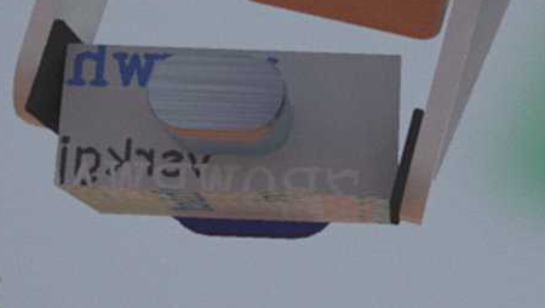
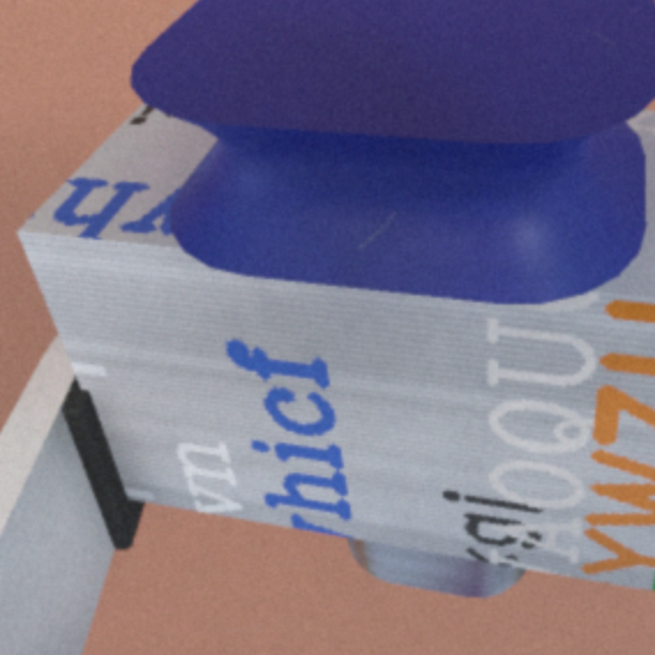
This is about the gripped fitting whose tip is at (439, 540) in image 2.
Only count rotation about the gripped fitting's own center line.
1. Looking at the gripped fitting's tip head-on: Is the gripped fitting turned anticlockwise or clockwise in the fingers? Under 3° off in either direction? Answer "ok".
anticlockwise
